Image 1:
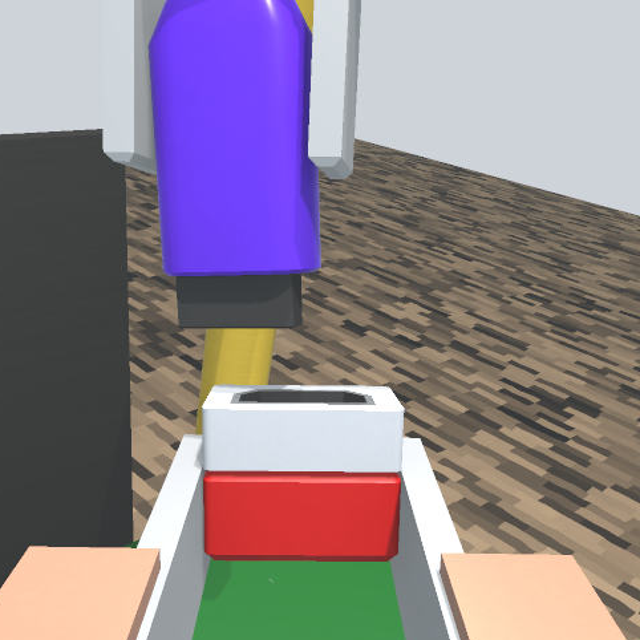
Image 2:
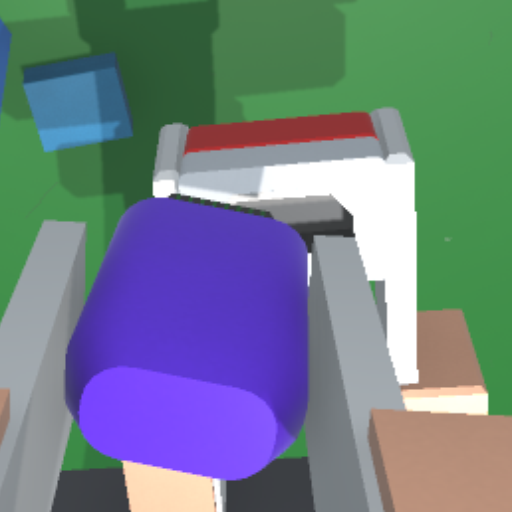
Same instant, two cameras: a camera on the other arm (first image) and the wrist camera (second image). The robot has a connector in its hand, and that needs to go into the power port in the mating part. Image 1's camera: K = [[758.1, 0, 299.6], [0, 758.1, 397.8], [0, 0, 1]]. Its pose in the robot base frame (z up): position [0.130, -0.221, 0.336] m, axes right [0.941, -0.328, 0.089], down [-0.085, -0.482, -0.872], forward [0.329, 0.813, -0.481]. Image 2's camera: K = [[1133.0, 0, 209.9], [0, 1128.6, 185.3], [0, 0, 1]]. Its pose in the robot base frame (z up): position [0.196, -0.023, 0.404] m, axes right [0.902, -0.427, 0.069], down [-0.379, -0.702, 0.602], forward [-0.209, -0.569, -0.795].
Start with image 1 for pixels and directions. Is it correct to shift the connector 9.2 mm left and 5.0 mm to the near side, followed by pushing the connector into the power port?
Not yet. That move goes the wrong way. Tilt the connector's rear end 2.5 degrees right, pivoting on its leading end. Twist it 16.3 degrees counterclockwise, as seen from its rear end. Move the connector 9.2 mm right and 5.0 mm to the near side. Then push it straight in.
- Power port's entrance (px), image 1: (302, 396)
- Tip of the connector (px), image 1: (244, 325)
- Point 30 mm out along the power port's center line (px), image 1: (305, 198)
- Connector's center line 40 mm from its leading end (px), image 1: (231, 57)
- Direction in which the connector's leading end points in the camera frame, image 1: [0.03, 0.98, 0.20]
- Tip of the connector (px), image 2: (215, 230)
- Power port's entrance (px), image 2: (286, 227)
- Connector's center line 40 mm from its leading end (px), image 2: (185, 382)
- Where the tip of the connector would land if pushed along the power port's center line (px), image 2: (218, 201)
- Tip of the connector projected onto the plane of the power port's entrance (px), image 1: (244, 390)
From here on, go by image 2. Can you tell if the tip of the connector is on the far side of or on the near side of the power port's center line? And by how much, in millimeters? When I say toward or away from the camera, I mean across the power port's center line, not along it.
Near side, 3.8 mm
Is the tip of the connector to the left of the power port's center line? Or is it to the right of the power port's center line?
Left
